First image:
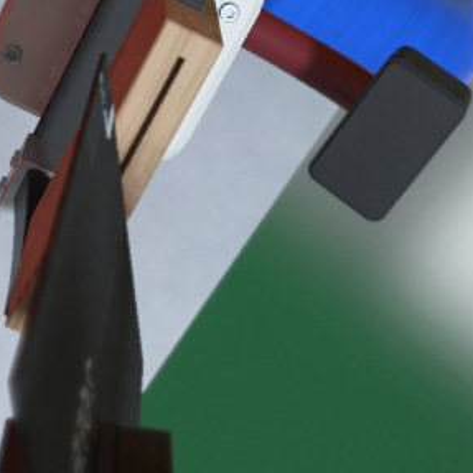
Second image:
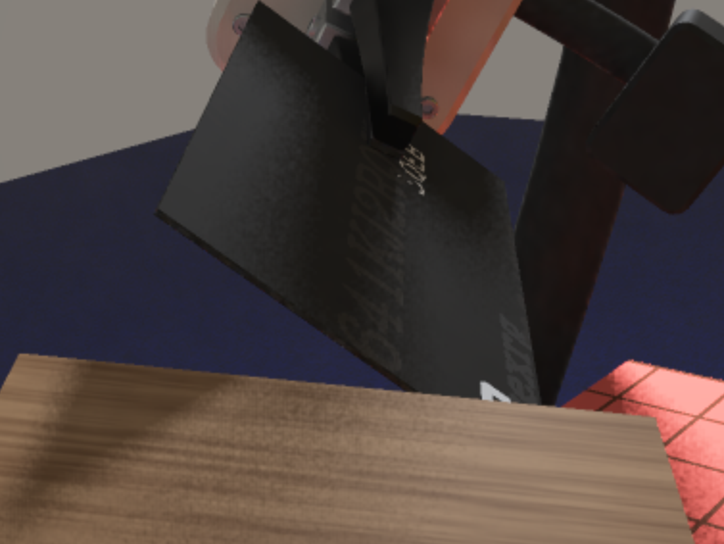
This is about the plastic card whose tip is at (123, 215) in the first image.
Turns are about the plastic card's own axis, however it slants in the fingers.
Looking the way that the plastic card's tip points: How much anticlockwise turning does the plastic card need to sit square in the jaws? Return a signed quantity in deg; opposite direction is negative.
-11

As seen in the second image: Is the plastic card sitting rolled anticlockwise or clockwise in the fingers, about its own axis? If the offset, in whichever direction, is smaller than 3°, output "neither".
Clockwise
